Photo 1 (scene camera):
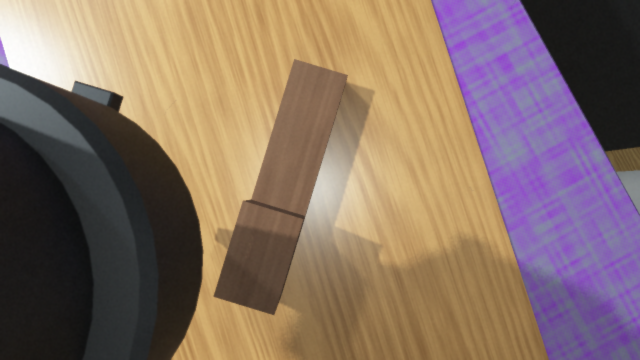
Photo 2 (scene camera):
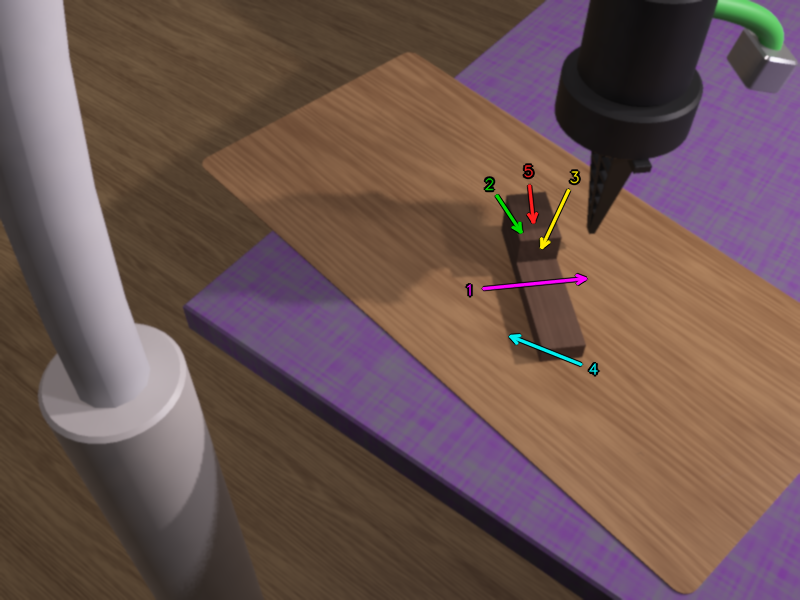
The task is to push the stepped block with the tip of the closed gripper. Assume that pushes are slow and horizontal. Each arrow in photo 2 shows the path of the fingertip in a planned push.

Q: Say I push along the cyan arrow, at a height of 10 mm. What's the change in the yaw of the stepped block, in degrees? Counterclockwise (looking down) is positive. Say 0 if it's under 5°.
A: -19
